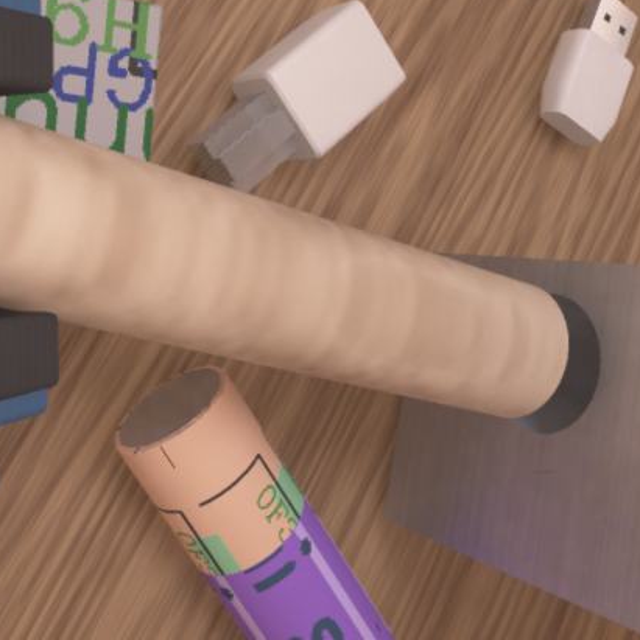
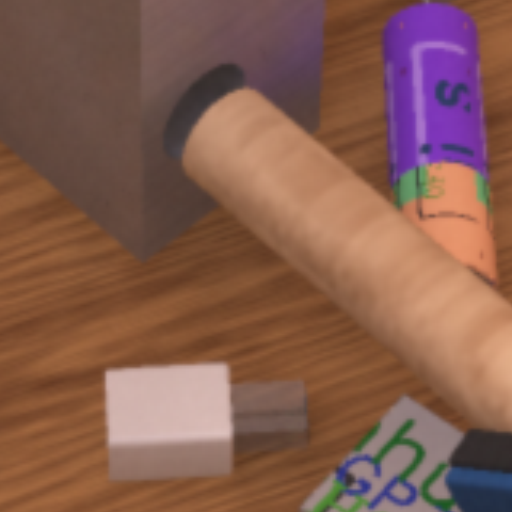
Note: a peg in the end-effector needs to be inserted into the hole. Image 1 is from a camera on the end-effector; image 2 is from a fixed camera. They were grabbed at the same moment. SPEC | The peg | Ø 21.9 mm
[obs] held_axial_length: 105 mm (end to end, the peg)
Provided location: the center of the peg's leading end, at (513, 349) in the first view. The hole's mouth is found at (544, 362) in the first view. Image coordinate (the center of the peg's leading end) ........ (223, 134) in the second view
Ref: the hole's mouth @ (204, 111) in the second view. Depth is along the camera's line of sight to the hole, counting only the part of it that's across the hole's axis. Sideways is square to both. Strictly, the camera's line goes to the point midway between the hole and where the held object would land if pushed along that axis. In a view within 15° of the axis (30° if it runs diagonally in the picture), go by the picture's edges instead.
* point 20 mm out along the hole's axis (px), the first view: (453, 345)
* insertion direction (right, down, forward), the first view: [0.85, 0.23, 0.48]
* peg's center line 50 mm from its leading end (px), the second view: (392, 279)
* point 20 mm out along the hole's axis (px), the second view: (272, 167)
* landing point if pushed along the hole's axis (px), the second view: (200, 115)
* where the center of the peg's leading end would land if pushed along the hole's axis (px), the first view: (543, 355)
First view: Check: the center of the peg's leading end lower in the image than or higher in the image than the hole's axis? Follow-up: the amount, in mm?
higher, 1.1 mm
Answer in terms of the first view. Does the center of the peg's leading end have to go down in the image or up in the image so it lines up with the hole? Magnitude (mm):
down, 1.1 mm
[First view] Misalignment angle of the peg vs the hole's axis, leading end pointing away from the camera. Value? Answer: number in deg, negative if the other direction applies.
+2
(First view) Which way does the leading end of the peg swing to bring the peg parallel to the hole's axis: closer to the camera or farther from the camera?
closer
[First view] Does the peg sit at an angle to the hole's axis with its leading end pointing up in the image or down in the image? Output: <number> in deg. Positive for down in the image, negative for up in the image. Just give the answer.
+3
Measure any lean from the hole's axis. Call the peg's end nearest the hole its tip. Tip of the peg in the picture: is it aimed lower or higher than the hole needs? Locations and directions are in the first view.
lower
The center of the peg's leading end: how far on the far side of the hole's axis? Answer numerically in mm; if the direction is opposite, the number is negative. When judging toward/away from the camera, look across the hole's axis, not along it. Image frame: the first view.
+0.3
